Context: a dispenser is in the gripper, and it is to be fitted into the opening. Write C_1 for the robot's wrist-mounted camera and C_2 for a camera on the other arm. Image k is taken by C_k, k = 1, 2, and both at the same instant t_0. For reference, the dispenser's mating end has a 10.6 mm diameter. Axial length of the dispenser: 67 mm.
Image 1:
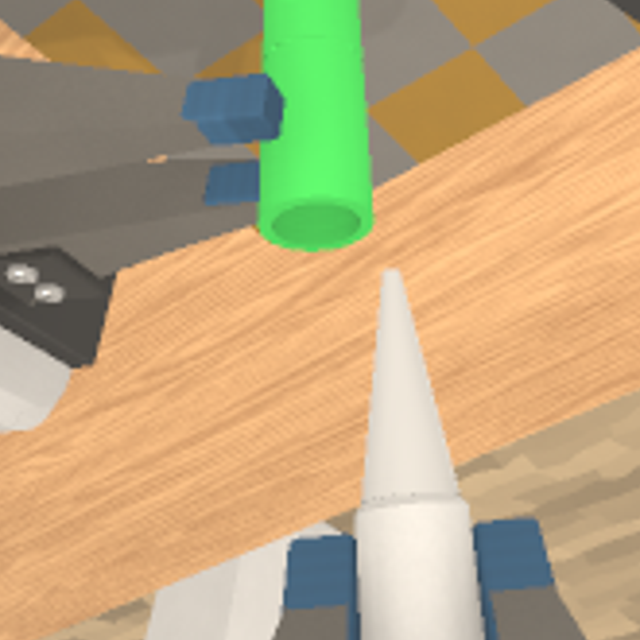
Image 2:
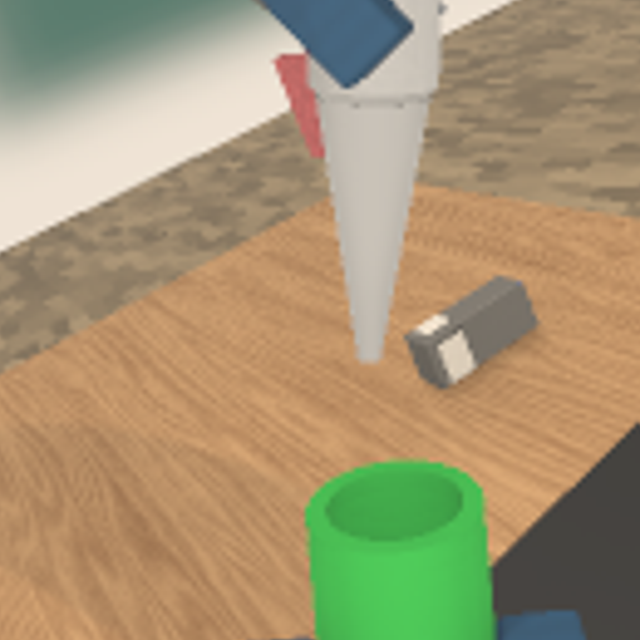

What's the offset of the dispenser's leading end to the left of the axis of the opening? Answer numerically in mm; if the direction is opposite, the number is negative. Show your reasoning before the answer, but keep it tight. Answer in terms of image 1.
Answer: Tip at (391, 271), opening at (316, 225)
Gap along the axis ≈ 8.9 mm
Pushed straight in, it lands at (385, 206)
Its miss has a component of 70.0 px to the right
Scale that way ≈ 7.64 px/mm
Offset = 70.0 / 7.64 = 9.2 mm
Final answer: -9.2
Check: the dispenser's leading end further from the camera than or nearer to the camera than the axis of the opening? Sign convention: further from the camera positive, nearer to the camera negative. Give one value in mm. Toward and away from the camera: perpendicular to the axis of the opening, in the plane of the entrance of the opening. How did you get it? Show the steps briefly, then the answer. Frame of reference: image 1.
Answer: Image 1: tip at (391, 271), opening at (316, 225)
Image 2: tip at (369, 358), opening at (394, 503)
Let g be the gap along the axis, d the offset away from image 1's camera, and s the offset to the right in image 1
s ≈ 9.2 mm
In image 1 it looks 6.0 mm out along the axis: 0.89 g + 0.46 d - 0.02 s = 6.0
In image 2 it looks -1.2 mm across the axis (right is positive): 0.96 d + 0.27 s = -1.2
Solving: g = 8.9 mm, d = -3.8 mm
Final answer: -3.8
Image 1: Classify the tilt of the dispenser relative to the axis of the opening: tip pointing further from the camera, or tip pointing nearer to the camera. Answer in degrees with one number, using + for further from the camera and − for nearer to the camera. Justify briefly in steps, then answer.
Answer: Tip at (391, 271)
30 mm back along its center line: (415, 556)
If it were straight, that would be at (414, 553)
The difference has a component of 5.5 px further from the camera
At about 1.84 px/mm, that's 5.5 / 1.84 = 3.0 mm
Its back end leans asin(3.0 / 30) = 6° that way, so its tip points nearer to the camera
Final answer: -6
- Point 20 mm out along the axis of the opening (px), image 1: (320, 380)
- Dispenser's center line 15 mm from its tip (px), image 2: (371, 200)
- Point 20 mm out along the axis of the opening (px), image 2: (374, 272)
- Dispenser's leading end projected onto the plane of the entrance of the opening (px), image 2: (377, 451)
